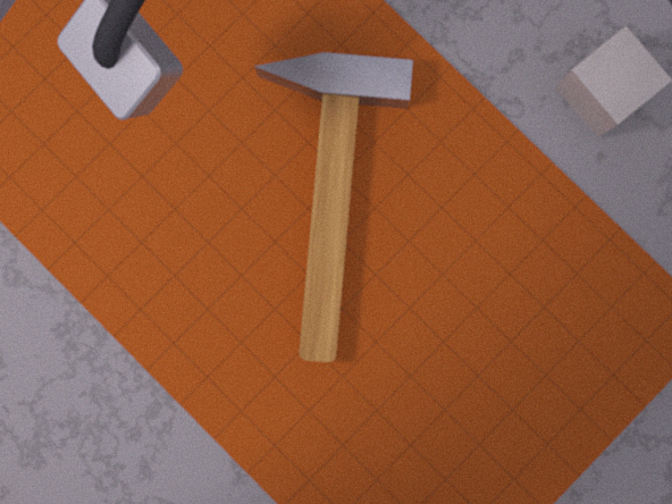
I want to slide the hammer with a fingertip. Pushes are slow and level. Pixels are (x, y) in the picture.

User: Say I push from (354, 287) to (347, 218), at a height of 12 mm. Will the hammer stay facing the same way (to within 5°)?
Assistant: Yes
